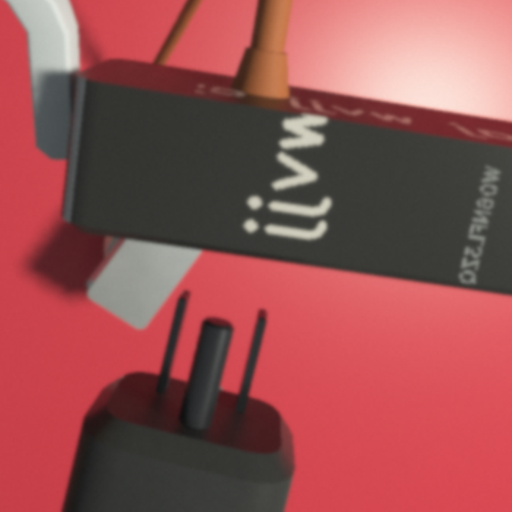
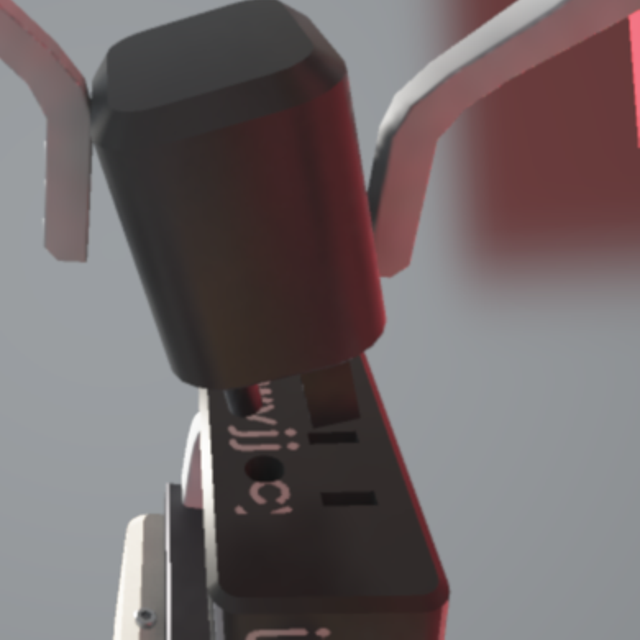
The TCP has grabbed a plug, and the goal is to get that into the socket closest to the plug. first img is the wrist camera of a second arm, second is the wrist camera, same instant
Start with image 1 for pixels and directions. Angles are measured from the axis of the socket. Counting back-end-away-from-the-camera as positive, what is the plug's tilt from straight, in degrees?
-10.8 degrees
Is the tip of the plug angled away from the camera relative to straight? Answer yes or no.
yes
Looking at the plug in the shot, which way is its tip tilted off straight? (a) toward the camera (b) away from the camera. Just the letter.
b
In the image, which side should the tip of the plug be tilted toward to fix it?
Left
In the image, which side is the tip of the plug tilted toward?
Right
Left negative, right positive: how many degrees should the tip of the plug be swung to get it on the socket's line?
-4.4°
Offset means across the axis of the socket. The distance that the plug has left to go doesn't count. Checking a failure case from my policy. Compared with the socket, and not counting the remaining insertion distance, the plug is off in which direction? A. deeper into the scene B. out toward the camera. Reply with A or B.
B
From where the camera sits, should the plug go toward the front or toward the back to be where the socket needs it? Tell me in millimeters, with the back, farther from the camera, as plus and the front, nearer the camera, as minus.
+2.5 mm
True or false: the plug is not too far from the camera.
True
